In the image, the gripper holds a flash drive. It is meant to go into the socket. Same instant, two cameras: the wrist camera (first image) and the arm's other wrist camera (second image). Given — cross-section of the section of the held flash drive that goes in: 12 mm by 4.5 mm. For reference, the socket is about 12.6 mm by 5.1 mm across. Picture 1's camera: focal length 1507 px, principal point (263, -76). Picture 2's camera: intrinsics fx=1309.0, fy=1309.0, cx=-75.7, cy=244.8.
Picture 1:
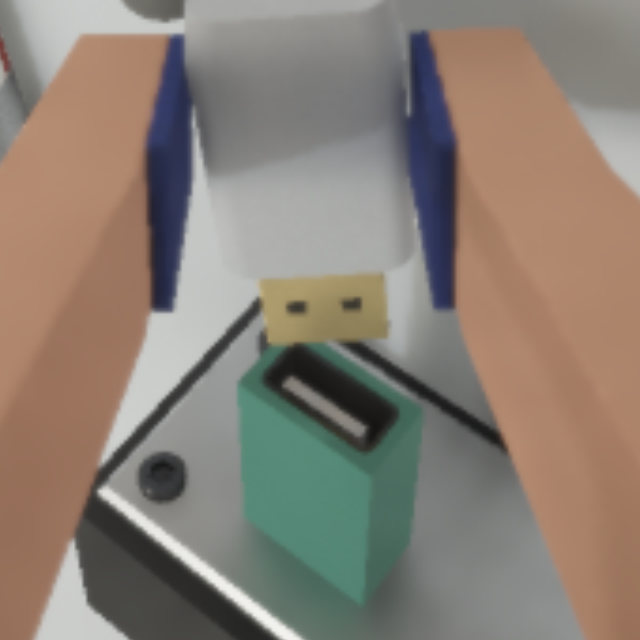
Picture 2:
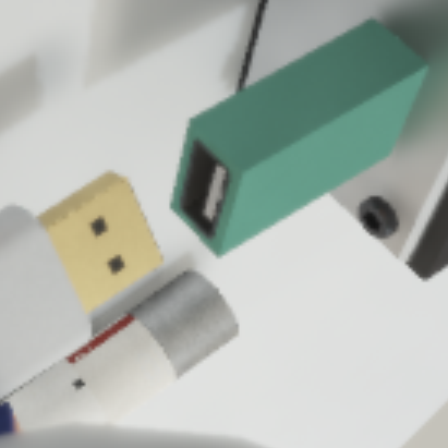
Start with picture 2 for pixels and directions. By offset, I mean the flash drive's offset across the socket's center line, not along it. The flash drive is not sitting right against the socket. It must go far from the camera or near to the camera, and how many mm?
Near to the camera, by 3.2 mm.

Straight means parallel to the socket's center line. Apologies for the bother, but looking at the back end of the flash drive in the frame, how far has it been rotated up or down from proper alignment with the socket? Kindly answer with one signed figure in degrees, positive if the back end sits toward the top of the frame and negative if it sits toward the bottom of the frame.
-3°

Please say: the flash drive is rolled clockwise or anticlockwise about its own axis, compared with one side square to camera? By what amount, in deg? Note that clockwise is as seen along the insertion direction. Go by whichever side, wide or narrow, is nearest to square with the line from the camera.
26° clockwise

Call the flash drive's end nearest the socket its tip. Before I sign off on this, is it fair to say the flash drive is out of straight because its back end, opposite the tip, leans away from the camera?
Yes

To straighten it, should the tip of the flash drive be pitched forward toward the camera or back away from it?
The tip should be pitched back away from the camera.

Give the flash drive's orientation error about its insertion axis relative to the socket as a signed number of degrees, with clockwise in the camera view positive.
-38°

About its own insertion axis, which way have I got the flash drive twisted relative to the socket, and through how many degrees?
Counterclockwise, through 38 degrees.
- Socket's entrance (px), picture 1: (329, 395)
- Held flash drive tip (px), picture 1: (328, 324)
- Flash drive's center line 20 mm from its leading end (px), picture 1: (310, 186)
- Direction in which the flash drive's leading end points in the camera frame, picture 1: [0.11, 0.79, 0.61]
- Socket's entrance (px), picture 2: (204, 191)
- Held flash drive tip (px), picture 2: (137, 215)
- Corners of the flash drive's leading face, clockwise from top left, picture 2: (108, 169), (127, 175), (166, 262), (146, 253)
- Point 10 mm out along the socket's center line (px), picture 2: (135, 230)
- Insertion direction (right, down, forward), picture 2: [0.84, -0.46, 0.30]
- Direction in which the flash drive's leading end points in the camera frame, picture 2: [0.83, -0.52, 0.20]
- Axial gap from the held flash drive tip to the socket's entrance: 7.4 mm
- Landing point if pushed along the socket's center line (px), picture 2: (186, 187)
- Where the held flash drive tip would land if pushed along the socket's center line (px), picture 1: (327, 365)
